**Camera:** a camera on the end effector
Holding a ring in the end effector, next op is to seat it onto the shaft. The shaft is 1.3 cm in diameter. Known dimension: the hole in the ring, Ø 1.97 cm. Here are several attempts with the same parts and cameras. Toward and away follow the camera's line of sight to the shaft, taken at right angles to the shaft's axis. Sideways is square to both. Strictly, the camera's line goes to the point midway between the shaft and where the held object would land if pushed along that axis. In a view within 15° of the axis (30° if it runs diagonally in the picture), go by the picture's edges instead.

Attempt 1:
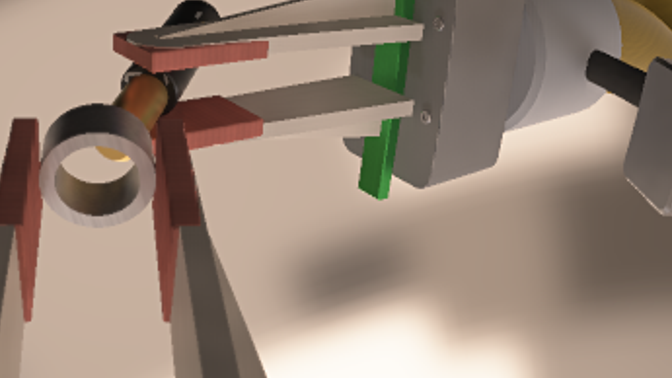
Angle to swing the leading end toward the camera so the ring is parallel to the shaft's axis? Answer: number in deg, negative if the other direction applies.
11
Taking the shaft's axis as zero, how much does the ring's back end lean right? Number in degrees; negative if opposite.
19
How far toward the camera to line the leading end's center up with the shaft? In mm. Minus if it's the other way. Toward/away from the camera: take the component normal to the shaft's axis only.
-5

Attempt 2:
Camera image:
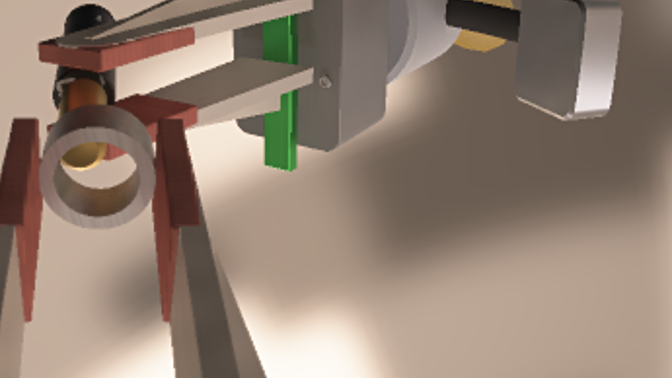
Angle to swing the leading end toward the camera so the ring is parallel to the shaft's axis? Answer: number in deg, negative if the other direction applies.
3
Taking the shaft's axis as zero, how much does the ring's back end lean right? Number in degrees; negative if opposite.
-1

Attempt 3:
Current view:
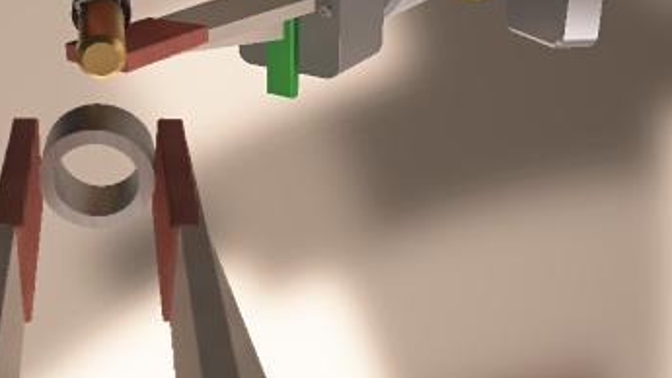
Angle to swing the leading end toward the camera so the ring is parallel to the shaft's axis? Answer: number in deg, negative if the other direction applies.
3
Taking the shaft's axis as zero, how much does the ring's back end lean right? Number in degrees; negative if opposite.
-4
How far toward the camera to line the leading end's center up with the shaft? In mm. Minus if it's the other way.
14

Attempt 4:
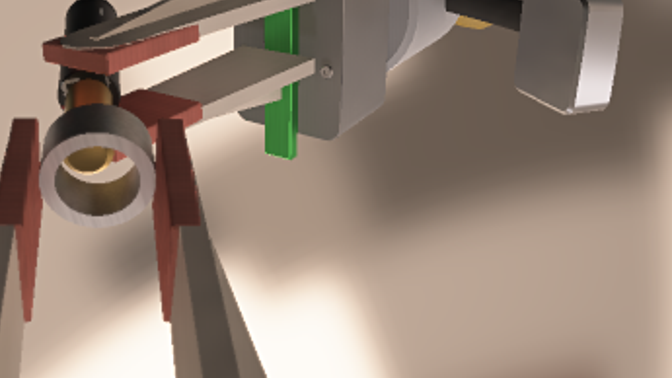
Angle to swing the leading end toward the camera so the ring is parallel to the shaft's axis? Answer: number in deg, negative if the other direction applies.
0
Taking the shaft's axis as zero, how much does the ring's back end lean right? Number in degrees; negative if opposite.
0
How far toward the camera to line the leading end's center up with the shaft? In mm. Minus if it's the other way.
-2

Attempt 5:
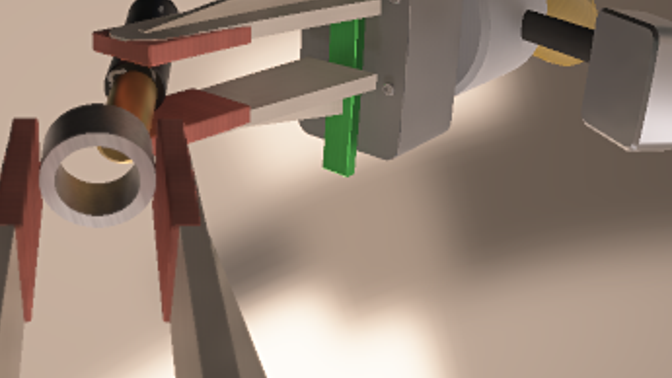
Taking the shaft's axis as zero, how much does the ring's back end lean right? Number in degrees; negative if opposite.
9
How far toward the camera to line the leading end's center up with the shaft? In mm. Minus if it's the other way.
1

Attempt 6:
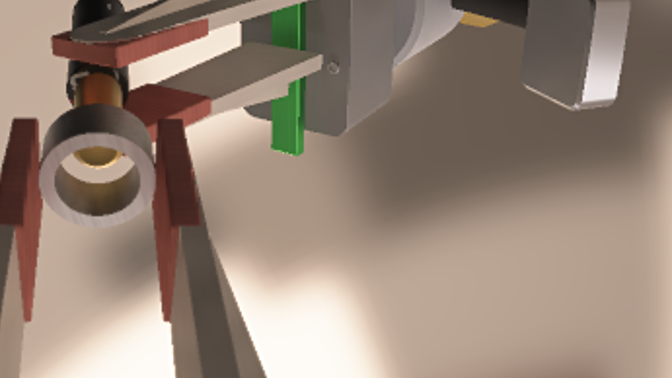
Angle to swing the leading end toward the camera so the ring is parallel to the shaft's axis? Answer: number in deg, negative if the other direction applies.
0
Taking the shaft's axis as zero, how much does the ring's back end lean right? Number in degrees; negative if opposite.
0
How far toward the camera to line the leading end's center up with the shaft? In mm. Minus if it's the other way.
0

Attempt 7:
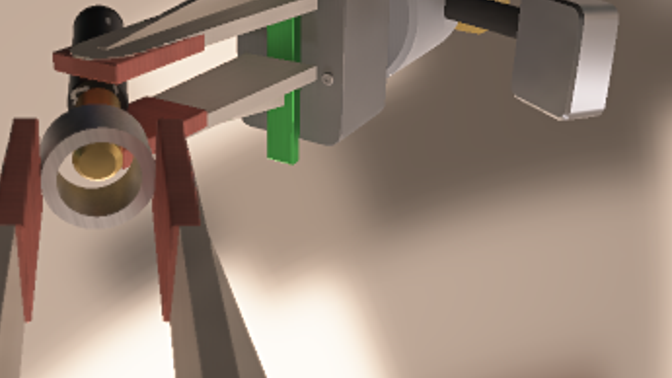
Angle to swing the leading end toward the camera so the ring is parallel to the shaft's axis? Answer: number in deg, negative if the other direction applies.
6
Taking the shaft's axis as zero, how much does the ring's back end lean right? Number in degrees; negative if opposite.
6
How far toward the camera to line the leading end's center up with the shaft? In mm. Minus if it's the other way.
-6

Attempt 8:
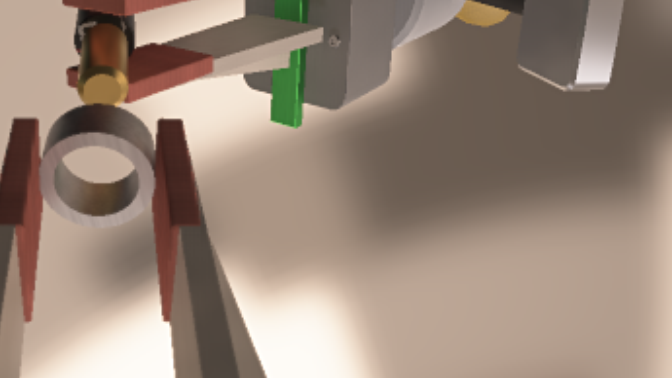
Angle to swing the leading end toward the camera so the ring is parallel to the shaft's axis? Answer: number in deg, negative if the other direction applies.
0
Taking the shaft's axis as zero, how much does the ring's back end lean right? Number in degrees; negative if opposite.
-3
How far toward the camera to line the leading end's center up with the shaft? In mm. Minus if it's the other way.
10
